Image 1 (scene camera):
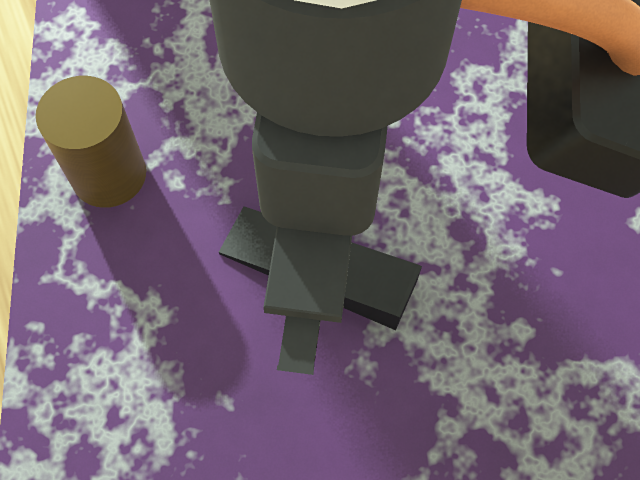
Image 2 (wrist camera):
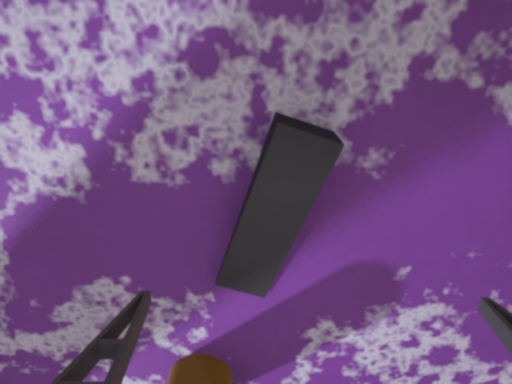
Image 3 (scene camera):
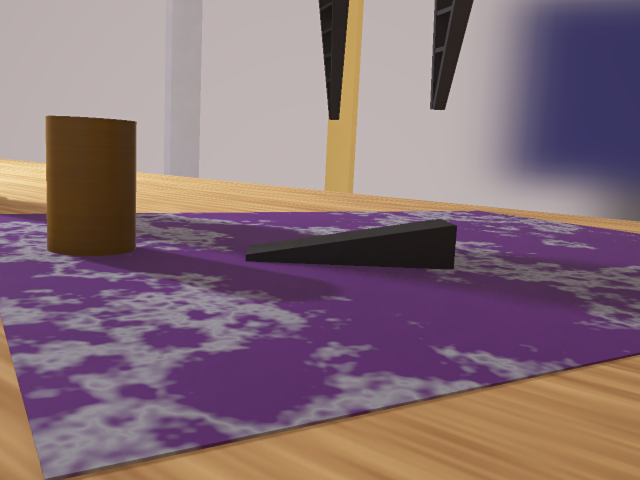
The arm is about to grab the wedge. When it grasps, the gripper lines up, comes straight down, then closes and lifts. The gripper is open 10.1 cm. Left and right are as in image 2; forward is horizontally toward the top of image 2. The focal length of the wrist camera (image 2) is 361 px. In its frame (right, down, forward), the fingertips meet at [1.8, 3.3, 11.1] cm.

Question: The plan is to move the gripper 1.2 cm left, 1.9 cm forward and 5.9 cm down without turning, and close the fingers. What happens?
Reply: It's held firmly, and lifts cleanly.

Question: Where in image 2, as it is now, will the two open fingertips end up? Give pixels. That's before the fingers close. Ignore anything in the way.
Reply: [154, 171] and [386, 177]

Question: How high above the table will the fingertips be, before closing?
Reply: 0.8 cm
